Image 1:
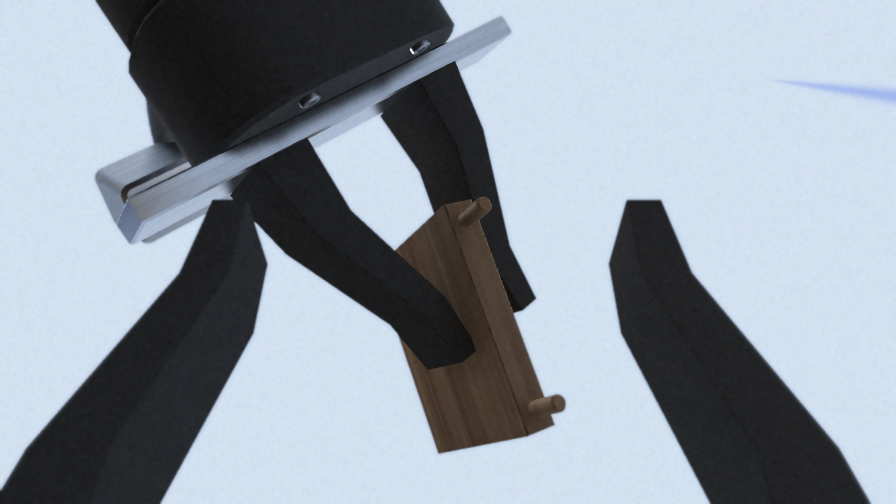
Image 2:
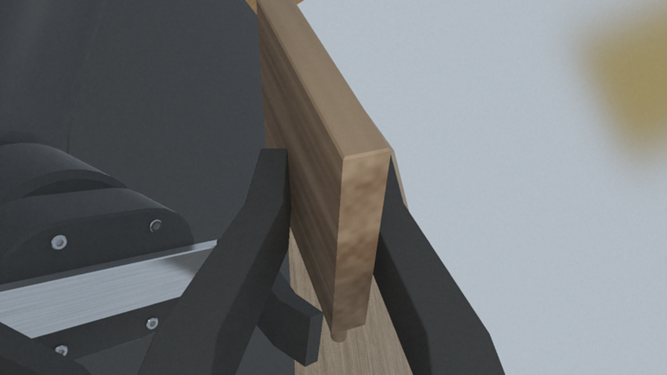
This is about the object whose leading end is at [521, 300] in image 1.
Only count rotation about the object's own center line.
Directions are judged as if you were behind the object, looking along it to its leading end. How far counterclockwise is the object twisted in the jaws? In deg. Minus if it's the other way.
19
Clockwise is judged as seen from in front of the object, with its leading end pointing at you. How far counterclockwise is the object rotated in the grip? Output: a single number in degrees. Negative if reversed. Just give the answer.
-19
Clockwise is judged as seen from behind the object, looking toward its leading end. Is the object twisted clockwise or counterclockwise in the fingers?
counterclockwise
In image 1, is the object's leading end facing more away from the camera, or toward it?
toward
